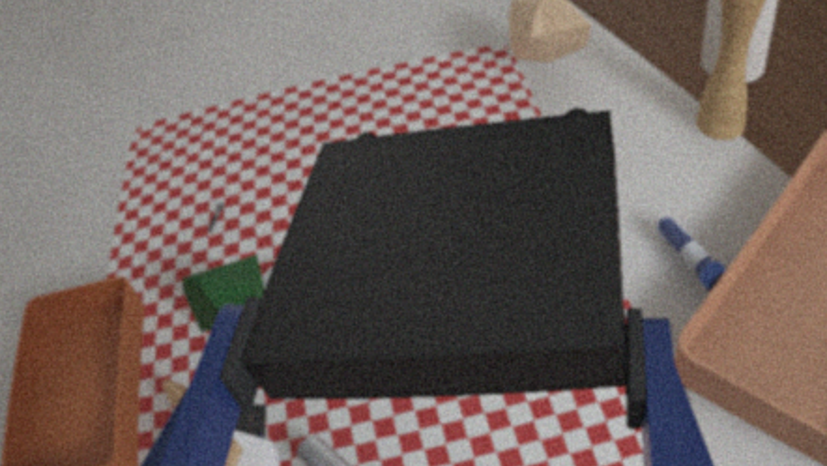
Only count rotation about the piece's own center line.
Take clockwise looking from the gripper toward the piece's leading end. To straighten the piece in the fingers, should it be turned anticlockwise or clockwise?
clockwise
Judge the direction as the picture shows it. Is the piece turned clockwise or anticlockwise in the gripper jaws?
anticlockwise
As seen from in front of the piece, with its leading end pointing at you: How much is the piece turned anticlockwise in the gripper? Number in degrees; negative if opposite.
-7
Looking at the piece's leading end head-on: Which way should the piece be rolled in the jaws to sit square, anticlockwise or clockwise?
anticlockwise
